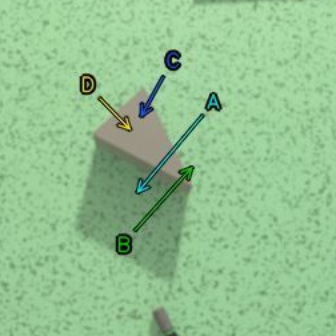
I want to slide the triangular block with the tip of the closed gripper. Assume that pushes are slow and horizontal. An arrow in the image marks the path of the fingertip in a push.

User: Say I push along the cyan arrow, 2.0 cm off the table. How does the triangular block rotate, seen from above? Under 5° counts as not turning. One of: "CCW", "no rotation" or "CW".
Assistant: CW
